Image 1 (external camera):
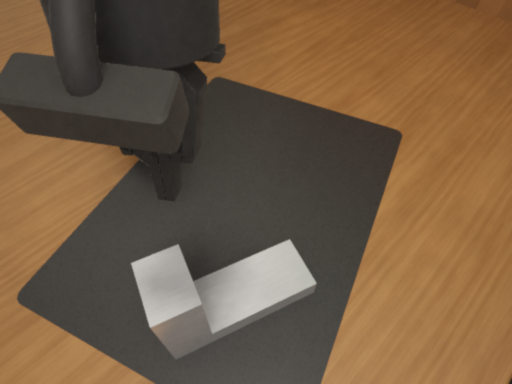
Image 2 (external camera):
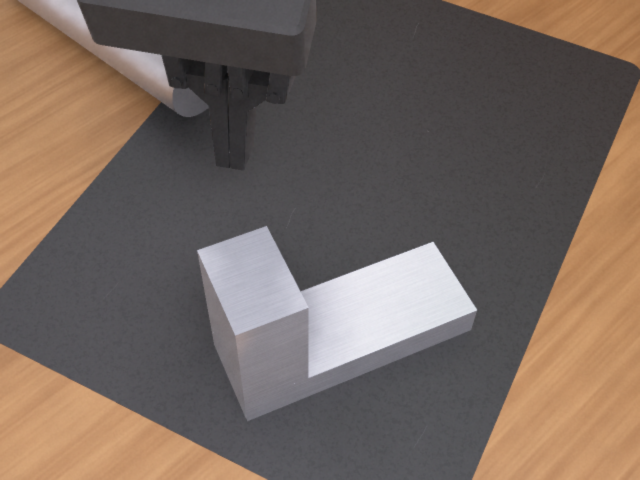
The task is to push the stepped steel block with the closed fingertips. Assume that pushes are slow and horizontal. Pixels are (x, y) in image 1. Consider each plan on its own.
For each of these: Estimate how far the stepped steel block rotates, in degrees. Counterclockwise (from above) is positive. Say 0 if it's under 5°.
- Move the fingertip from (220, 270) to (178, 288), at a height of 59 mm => 0
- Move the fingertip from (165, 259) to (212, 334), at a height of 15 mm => 41
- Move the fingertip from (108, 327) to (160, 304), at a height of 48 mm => 0
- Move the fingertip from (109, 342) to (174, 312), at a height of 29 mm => 0
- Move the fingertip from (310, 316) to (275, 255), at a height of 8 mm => 34
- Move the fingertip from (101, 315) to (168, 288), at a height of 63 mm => 0
